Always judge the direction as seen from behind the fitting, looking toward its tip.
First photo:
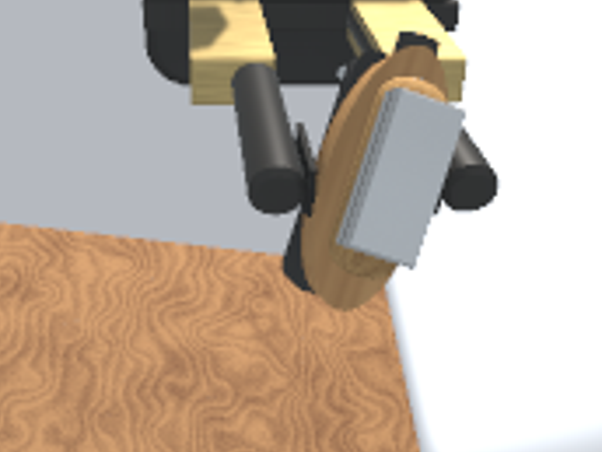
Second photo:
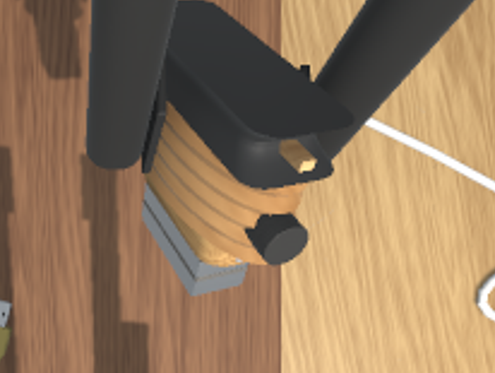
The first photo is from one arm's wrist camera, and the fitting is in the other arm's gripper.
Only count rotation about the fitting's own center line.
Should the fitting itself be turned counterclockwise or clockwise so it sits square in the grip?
clockwise
